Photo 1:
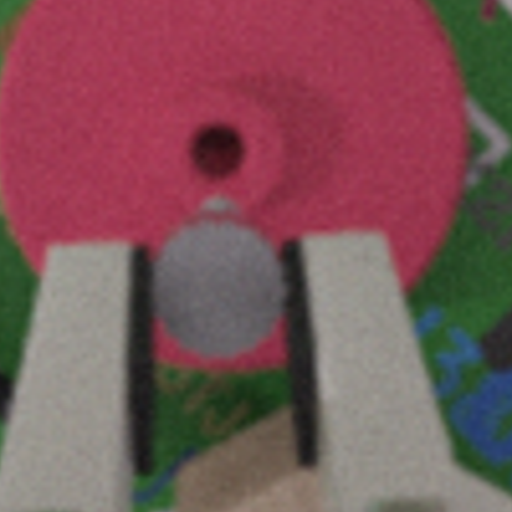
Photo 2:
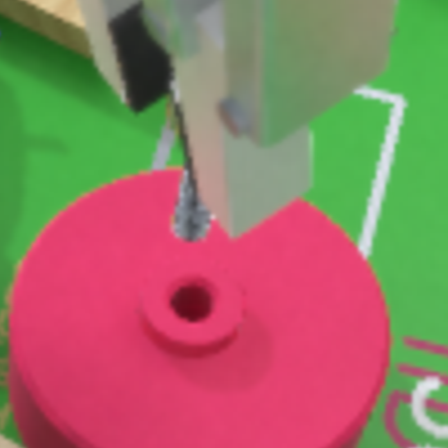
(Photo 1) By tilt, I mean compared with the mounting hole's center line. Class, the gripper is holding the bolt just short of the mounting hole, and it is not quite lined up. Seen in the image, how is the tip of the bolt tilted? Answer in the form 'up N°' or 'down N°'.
down 2°

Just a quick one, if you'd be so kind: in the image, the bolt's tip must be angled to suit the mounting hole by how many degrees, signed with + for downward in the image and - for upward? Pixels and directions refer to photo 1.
-2°

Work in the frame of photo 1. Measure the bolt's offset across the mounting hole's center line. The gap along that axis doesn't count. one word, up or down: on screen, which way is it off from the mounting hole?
down

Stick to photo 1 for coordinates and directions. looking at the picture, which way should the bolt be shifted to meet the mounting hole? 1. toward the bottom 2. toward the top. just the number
2
